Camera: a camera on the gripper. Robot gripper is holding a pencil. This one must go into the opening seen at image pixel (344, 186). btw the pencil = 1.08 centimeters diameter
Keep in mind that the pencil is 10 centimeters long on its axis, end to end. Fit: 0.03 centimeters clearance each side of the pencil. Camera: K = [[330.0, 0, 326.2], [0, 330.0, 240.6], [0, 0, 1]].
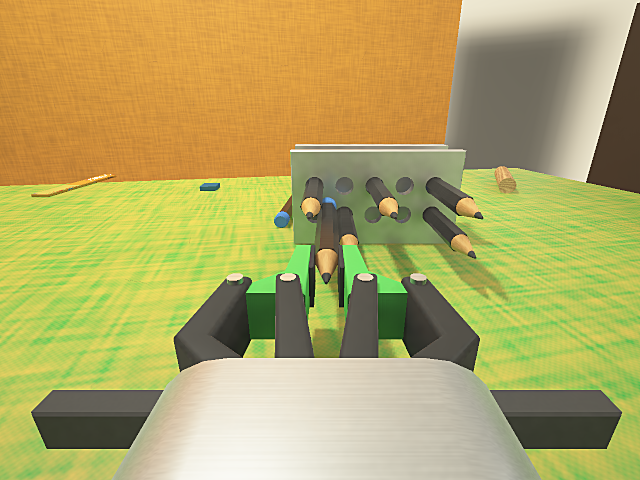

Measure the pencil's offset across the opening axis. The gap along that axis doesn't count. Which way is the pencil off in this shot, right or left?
It's off to the left.
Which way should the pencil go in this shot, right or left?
It should go right.
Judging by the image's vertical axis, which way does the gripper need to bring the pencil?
Up
